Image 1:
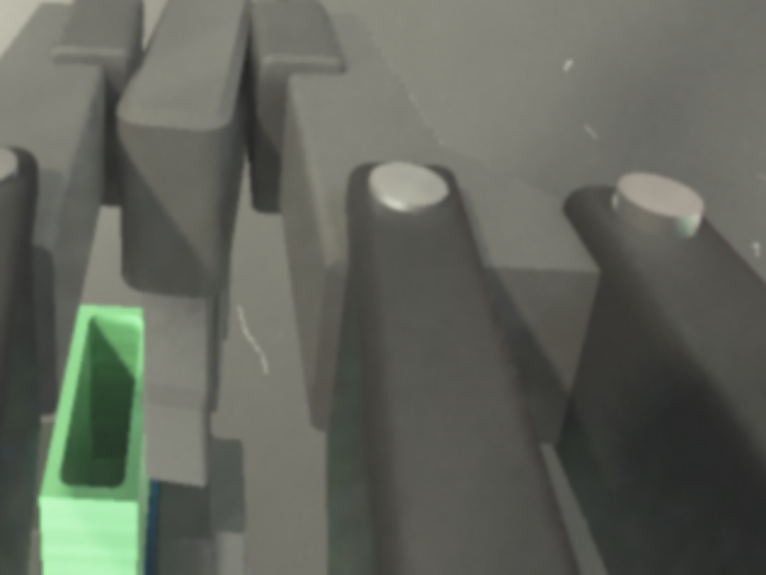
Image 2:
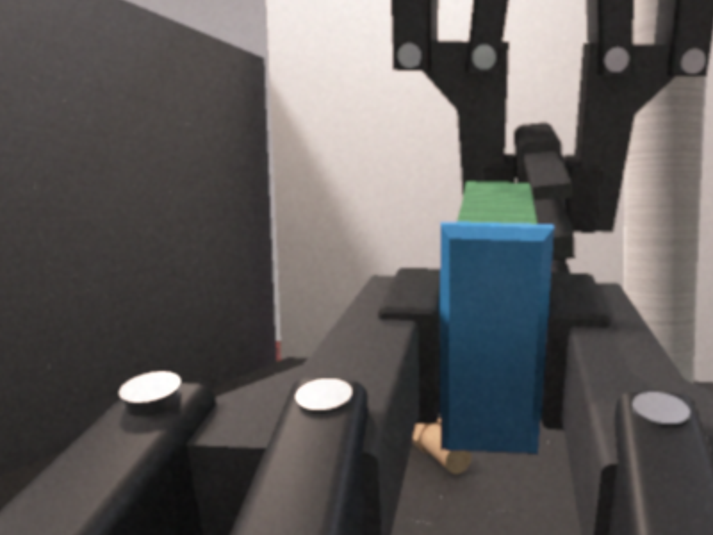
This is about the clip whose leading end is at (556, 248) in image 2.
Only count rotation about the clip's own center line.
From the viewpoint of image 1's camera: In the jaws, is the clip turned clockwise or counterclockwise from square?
clockwise
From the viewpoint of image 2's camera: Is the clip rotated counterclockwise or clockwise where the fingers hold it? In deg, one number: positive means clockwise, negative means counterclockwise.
-7
